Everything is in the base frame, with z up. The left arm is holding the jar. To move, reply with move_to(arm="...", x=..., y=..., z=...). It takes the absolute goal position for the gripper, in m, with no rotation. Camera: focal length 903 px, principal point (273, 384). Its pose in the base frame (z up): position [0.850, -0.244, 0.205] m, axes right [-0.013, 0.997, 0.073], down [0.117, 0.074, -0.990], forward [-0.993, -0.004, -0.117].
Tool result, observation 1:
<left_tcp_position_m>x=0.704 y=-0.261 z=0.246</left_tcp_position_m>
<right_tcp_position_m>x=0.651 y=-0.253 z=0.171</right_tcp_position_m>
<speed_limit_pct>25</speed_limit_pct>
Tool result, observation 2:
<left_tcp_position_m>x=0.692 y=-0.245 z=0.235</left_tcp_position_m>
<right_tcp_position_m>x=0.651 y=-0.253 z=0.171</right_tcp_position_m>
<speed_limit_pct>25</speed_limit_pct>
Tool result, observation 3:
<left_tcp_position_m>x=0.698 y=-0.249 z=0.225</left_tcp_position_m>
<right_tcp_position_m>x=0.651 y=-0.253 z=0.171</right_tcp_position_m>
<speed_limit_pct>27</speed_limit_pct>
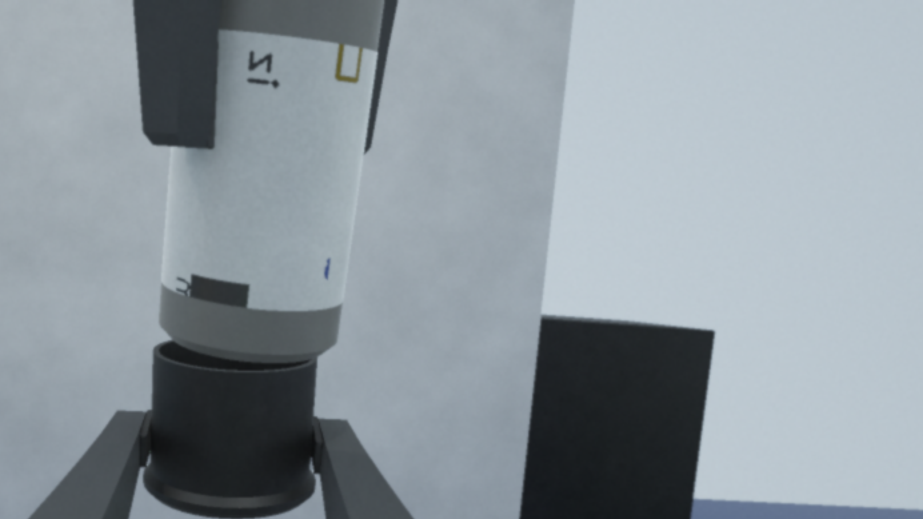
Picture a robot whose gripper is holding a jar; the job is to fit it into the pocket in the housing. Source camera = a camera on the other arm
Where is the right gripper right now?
x=0.651 y=-0.253 z=0.171
